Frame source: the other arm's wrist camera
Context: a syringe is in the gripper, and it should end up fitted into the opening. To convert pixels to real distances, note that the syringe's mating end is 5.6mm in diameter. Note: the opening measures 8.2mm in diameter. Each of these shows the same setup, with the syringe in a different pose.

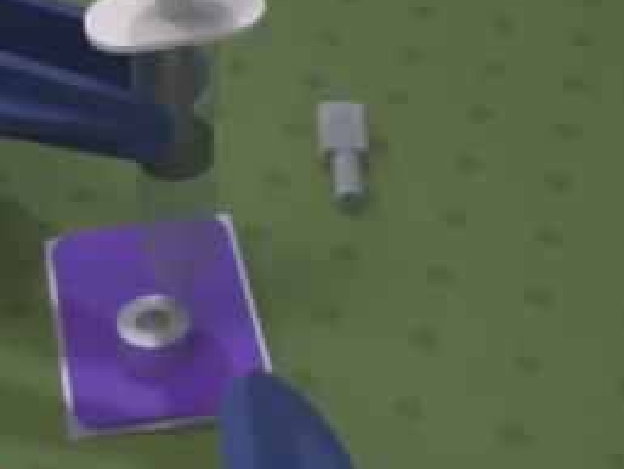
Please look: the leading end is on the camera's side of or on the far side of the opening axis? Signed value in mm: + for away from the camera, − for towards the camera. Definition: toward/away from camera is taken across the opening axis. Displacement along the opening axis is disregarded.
7
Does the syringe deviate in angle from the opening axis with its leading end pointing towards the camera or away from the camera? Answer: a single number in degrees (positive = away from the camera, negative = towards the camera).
0
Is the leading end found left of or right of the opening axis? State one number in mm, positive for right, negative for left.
6
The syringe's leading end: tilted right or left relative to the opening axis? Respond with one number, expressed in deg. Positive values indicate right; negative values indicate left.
0
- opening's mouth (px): [153, 321]

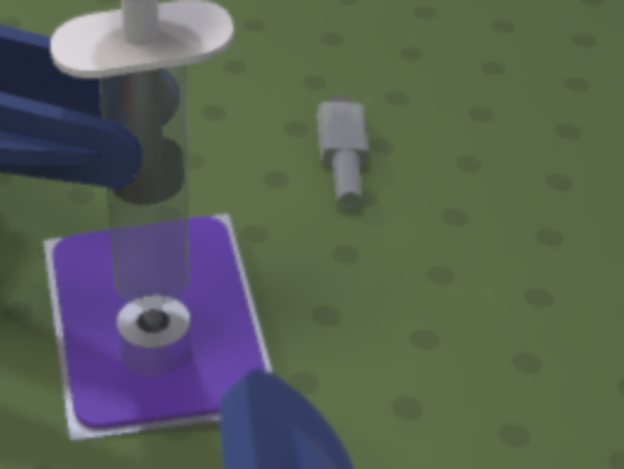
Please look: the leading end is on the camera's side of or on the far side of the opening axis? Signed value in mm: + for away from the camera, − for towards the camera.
0
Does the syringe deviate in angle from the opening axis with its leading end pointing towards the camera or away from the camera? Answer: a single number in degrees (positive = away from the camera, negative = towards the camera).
0
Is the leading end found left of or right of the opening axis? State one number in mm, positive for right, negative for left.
0
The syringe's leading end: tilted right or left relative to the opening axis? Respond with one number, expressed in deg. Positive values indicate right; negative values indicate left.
0
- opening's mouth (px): [153, 321]

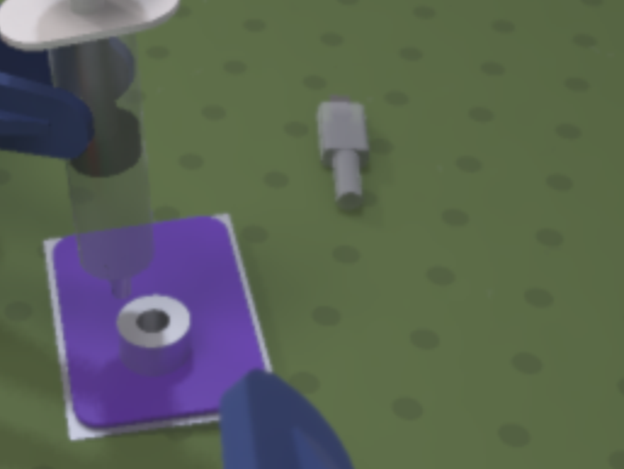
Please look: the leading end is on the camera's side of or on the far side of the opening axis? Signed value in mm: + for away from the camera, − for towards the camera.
3
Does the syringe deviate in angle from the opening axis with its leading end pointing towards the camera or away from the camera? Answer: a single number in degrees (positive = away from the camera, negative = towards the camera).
1
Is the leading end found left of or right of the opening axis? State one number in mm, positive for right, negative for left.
-7
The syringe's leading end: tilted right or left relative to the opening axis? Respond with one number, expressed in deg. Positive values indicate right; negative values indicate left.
2
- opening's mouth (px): [153, 321]

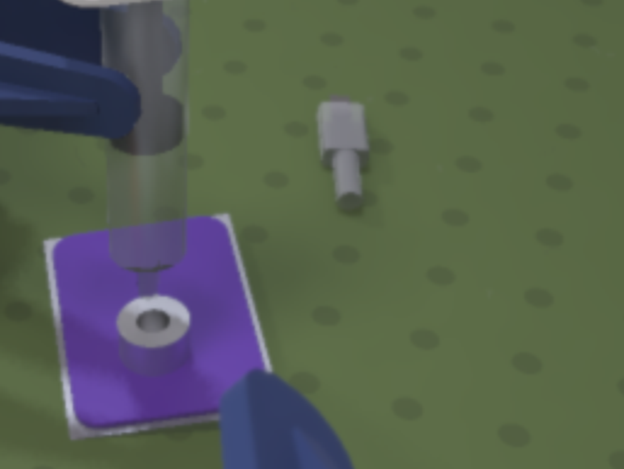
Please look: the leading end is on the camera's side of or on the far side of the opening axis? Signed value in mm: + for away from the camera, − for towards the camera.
0
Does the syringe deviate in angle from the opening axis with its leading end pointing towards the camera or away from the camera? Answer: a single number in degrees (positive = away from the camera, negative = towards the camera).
-7
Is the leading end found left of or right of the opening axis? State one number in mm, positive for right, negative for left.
-1
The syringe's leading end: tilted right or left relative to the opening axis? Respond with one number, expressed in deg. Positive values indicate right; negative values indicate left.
-2
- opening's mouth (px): [153, 321]

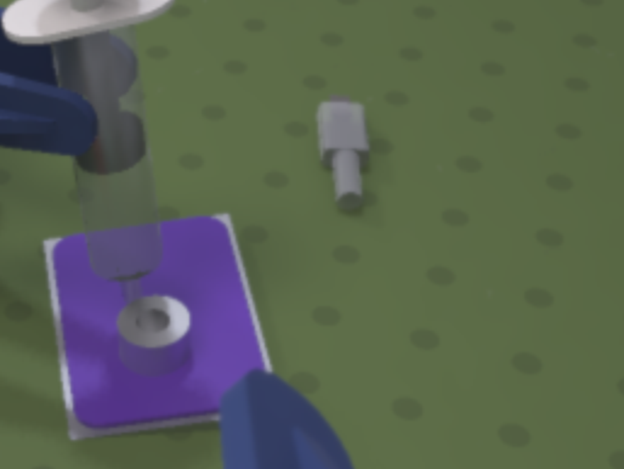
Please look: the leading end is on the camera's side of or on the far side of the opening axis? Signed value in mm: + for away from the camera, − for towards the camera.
8
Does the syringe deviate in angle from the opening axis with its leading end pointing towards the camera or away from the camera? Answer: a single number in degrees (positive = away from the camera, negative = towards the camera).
-5
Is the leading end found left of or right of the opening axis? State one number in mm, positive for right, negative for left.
-5
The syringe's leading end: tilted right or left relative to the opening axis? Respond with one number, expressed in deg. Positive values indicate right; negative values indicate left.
4
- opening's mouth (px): [153, 321]

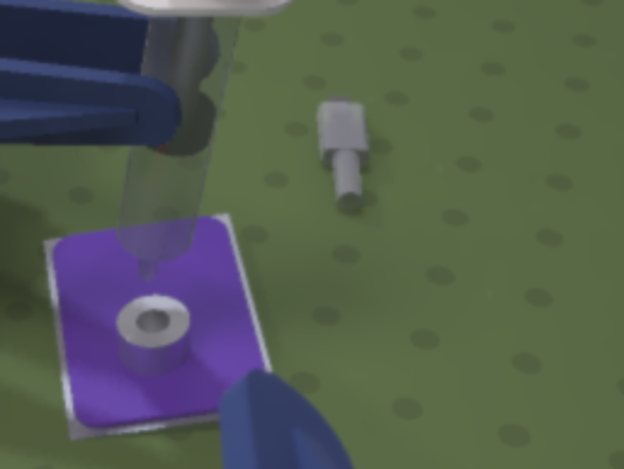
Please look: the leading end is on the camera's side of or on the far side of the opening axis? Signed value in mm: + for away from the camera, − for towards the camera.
5
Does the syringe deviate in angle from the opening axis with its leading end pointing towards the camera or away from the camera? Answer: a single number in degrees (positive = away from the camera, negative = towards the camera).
2
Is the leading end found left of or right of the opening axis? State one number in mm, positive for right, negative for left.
-1
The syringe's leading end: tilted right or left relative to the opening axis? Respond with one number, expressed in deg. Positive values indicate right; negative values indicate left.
-10
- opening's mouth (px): [153, 321]
